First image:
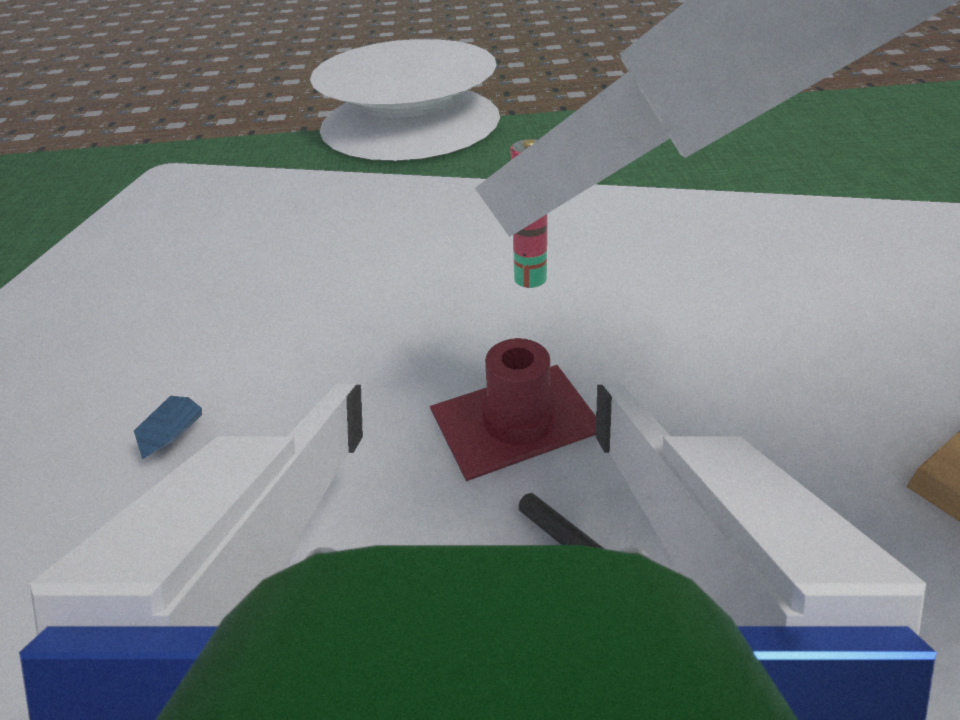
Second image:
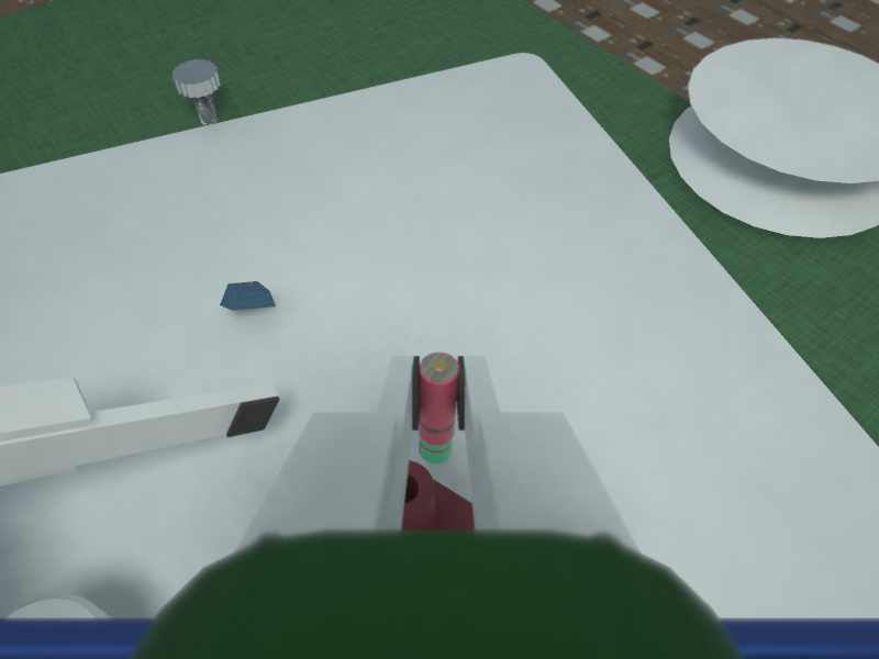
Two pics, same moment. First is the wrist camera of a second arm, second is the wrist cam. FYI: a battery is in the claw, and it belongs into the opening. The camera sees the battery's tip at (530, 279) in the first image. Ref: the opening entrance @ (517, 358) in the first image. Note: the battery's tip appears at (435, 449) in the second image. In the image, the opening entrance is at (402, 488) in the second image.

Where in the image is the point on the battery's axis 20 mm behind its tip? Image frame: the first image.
(529, 223)
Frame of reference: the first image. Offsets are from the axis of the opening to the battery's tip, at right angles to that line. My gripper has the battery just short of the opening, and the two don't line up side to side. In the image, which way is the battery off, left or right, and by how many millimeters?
Right, 4.3 mm
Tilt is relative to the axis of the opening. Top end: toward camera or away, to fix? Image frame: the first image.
toward
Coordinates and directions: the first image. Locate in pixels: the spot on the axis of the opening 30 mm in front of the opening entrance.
(516, 285)
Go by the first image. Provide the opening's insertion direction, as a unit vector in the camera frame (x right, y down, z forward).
[0.05, 0.74, 0.67]
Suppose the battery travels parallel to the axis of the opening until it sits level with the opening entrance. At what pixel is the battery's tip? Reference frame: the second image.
(436, 483)
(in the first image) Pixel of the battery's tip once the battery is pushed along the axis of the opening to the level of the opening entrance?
(530, 337)
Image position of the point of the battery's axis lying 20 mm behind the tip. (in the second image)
(437, 415)
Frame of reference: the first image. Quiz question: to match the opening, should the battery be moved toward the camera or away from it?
Toward it
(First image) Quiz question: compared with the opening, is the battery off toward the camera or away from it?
Away from it
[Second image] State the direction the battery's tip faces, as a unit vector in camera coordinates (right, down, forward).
[-0.03, 0.62, 0.78]
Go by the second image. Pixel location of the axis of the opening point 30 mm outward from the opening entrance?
(398, 446)
